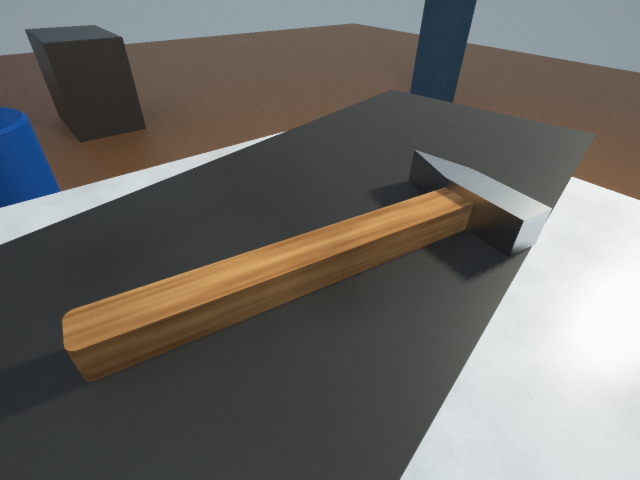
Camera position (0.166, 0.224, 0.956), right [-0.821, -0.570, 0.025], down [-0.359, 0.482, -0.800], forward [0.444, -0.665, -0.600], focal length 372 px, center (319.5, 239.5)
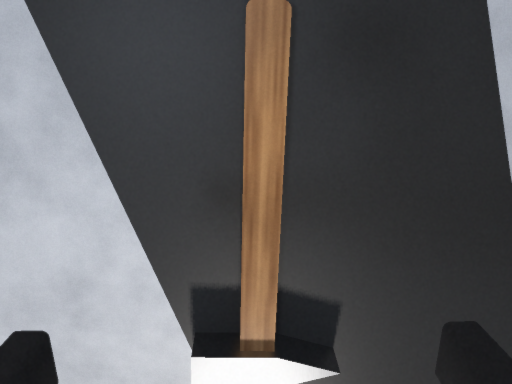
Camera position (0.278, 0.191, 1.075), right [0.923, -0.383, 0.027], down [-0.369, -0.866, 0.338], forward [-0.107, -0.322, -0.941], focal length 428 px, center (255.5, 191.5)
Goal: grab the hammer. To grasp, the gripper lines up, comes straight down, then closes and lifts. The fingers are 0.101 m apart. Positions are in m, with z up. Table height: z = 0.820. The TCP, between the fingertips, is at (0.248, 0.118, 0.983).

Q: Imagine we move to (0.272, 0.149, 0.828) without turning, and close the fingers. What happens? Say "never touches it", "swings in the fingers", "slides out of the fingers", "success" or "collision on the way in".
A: swings in the fingers

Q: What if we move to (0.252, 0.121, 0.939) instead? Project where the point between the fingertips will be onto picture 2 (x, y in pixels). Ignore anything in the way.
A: (252, 259)

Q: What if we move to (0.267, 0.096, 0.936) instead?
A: (315, 295)

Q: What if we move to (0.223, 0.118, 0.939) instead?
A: (183, 294)

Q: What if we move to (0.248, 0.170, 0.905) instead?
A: (194, 119)

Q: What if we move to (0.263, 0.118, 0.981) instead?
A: (299, 330)

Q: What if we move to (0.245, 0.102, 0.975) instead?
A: (260, 379)

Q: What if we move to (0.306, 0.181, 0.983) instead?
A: (390, 29)
